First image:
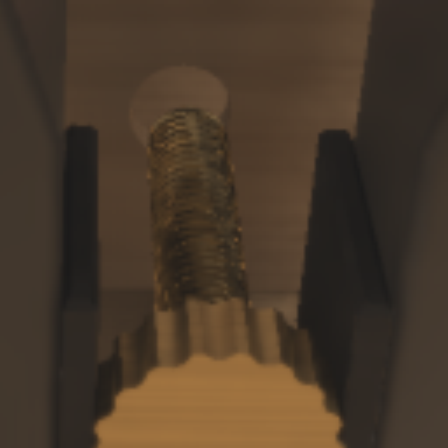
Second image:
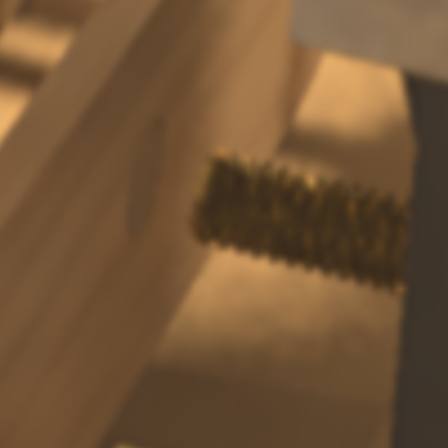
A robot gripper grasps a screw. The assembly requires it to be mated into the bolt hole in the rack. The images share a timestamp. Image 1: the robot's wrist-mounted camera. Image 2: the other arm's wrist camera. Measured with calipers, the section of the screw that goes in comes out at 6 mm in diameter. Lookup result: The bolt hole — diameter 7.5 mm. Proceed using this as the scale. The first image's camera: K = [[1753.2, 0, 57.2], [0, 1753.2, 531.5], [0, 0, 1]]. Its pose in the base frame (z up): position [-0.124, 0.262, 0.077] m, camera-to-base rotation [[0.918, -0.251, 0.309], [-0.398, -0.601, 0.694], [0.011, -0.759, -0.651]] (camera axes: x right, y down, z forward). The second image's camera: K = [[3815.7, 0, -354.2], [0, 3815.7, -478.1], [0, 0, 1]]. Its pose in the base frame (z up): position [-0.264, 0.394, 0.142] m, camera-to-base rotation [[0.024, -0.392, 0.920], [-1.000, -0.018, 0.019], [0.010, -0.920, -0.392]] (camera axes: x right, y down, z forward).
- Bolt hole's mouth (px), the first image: [180, 112]
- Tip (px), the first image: [187, 141]
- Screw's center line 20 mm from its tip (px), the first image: [201, 292]
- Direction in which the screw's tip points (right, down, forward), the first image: [0.01, -0.65, 0.76]
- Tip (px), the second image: [205, 195]
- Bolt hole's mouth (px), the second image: [146, 178]
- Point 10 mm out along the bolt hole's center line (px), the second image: [307, 219]
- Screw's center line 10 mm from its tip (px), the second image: [367, 237]
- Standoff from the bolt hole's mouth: 4 mm
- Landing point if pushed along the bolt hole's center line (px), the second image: [148, 181]
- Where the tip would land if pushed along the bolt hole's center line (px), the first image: [185, 118]
